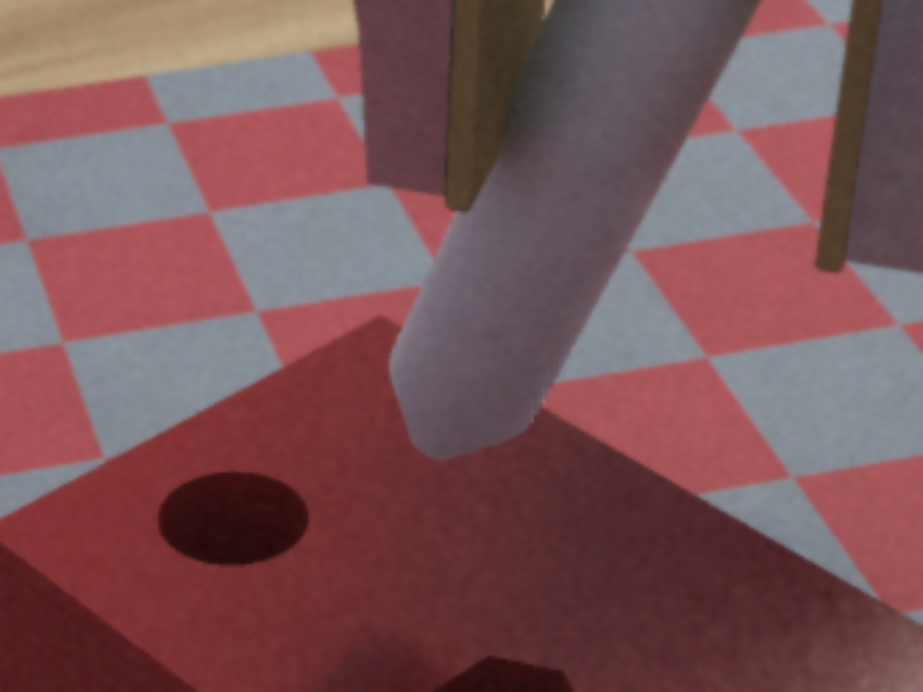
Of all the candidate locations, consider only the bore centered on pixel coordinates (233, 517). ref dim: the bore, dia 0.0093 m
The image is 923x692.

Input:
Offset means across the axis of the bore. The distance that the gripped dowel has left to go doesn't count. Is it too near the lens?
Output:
Yes
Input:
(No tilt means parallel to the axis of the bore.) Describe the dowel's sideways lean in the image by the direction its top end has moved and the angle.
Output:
Right, 15°
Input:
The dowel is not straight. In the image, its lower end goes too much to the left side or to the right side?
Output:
left
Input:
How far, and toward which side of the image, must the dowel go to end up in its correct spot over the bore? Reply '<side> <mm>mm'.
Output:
left 12.1mm
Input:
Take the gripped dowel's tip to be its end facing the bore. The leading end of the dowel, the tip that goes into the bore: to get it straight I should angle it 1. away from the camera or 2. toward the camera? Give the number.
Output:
2
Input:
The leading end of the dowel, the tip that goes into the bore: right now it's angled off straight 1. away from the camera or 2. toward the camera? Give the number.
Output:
1
